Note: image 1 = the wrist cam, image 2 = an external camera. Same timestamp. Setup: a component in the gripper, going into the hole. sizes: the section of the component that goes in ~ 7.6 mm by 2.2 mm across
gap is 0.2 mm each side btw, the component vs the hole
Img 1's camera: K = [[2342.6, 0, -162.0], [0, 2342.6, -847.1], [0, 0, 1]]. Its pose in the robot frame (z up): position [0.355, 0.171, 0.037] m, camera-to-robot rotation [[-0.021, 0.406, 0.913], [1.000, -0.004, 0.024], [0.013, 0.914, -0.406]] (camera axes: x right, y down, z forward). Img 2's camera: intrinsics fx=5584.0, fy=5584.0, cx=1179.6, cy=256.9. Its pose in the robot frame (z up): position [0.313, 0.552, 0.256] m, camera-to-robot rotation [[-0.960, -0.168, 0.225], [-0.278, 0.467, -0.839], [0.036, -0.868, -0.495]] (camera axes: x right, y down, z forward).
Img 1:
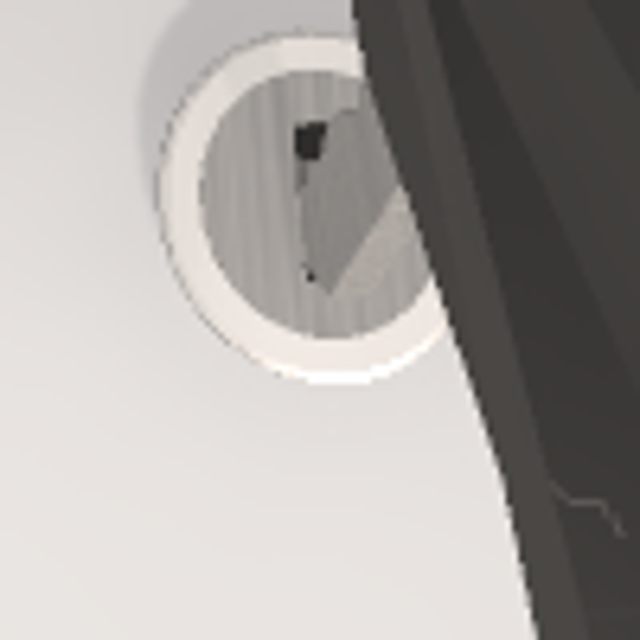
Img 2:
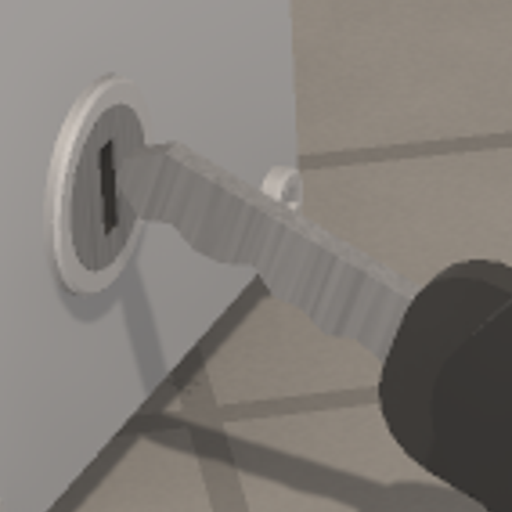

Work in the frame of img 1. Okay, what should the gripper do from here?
Swing the component's tail end 4° left and 21° toward the bottom of the picture, pivoting on its tip. Move the component 0.5 mm right and 2.1 mm toward the top of the picture. Then slide it straight in.
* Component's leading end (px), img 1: [322, 244]
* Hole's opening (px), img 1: [322, 201]
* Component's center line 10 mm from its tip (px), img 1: [367, 169]
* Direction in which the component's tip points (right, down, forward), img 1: [-0.09, 0.71, 0.70]
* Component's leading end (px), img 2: [126, 164]
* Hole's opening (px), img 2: [108, 187]
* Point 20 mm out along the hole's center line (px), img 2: [340, 229]
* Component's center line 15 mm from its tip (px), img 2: [285, 259]
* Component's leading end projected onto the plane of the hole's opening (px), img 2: [109, 161]
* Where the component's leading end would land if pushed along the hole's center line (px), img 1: [316, 244]
